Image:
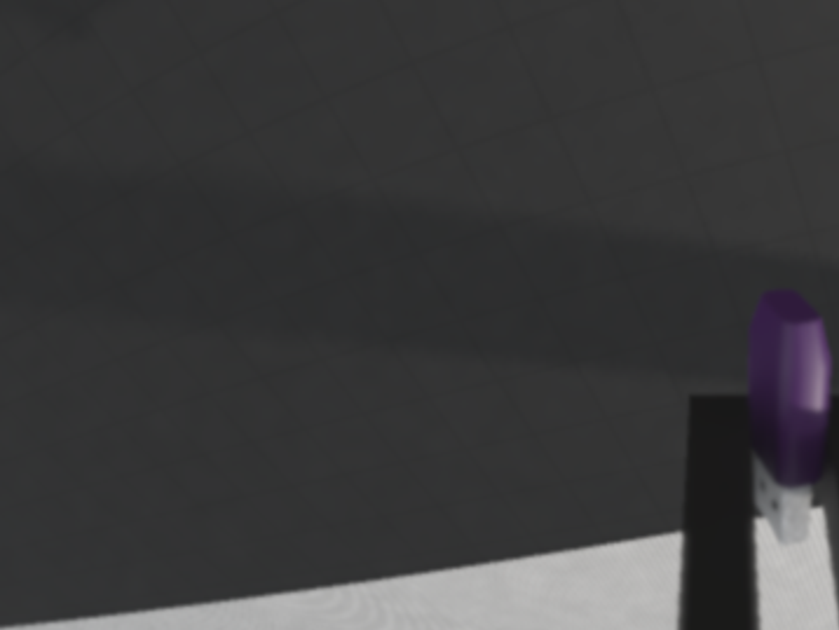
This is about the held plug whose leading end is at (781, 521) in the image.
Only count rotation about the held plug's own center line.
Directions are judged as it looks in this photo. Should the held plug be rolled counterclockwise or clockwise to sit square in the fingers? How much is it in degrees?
18° clockwise
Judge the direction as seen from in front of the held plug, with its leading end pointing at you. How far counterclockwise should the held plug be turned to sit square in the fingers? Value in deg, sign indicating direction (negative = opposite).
18
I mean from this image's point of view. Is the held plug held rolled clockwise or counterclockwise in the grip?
counterclockwise
